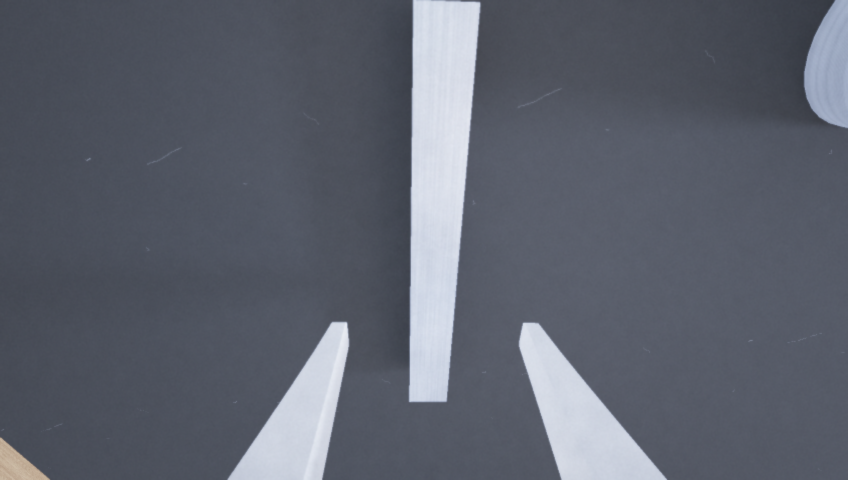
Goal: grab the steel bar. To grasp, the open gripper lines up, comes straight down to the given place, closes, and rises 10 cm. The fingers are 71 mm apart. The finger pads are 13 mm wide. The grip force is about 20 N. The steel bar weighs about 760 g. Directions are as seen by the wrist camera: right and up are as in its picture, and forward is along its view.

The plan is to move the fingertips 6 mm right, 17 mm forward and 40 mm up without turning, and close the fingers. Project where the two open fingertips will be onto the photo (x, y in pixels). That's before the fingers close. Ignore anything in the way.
[368, 234] and [524, 236]

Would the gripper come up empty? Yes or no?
No
